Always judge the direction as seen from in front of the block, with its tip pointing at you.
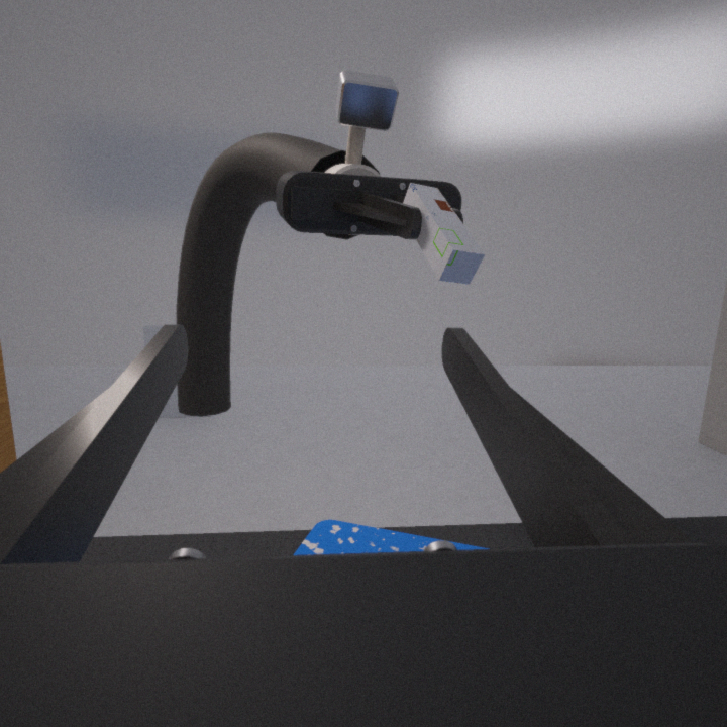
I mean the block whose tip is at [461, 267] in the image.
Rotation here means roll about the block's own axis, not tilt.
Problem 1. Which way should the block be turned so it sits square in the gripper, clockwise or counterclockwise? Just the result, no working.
counterclockwise
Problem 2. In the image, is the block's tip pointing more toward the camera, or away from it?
toward
